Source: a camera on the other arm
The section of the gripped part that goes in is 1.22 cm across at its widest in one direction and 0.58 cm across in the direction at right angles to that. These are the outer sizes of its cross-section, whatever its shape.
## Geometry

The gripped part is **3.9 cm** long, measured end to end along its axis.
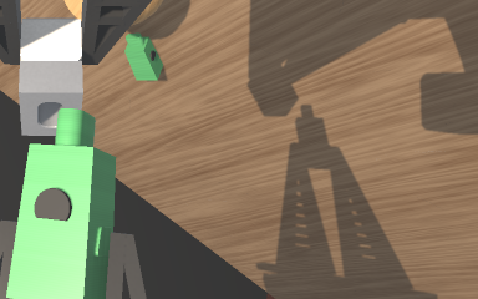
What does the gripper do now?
Tilt the gripped part's rear end 6° right and 20° towards the camera, pivoting on its tip. Turn it 22° clockwise, as seen from its rear end. Move the gripped part 6.3 mm left and 15.8 mm away from the camera. Then guide it straight in.
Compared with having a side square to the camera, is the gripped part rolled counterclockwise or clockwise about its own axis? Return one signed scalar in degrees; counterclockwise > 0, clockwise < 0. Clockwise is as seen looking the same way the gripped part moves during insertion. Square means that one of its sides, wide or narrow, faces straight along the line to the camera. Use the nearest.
+22
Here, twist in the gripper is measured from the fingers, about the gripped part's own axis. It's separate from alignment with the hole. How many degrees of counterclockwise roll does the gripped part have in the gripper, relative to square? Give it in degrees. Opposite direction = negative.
+17
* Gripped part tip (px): (77, 113)
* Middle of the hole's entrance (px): (50, 115)
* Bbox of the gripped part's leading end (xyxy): [59, 108, 94, 118]
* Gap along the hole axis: 8.6 mm
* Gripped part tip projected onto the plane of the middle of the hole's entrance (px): (76, 81)
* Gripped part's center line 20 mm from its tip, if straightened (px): (79, 199)
